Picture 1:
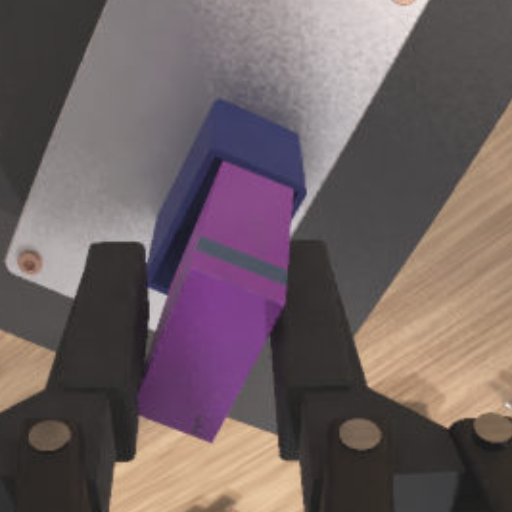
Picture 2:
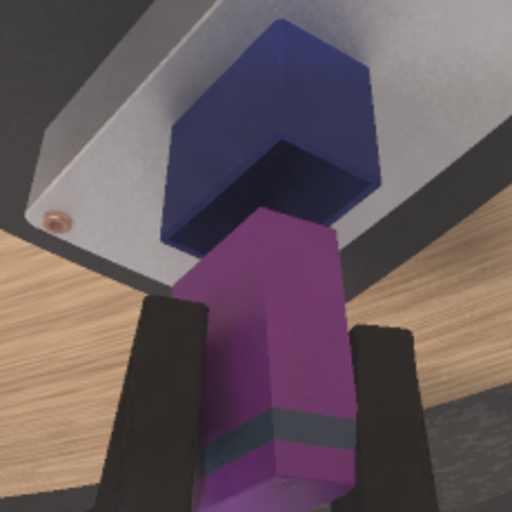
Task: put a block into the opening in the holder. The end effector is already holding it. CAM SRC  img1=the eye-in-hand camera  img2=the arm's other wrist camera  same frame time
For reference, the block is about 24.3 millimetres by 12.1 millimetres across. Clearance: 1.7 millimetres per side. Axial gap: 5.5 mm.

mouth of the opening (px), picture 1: (222, 239)
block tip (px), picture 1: (230, 237)
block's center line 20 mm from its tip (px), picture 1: (216, 297)
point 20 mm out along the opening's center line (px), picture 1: (217, 306)
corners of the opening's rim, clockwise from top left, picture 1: (215, 156), (299, 193), (228, 313), (150, 282)
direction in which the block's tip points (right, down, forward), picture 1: [0.13, -0.42, 0.90]
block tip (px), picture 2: (250, 258)
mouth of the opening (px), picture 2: (266, 213)
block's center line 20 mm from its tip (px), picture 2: (257, 388)
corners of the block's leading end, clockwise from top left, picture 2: (172, 283), (259, 205), (336, 228), (243, 302)
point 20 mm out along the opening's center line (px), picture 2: (266, 333)
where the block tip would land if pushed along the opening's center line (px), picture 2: (251, 227)
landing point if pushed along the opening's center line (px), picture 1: (231, 221)
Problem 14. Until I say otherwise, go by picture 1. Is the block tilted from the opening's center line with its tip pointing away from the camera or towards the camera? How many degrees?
4.8° away
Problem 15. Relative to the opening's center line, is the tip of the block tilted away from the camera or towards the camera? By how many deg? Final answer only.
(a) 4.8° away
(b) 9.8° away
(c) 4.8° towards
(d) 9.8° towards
a
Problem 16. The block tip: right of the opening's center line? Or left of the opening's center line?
right
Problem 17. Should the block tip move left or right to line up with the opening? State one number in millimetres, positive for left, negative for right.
1
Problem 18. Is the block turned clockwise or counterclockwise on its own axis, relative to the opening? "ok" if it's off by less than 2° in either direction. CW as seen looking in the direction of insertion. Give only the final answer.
counterclockwise
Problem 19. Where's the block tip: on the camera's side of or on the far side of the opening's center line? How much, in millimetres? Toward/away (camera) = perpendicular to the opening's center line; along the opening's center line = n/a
4 mm to the camera's side
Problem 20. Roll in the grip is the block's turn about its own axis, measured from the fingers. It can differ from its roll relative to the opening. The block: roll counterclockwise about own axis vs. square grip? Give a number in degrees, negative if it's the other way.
-21.8
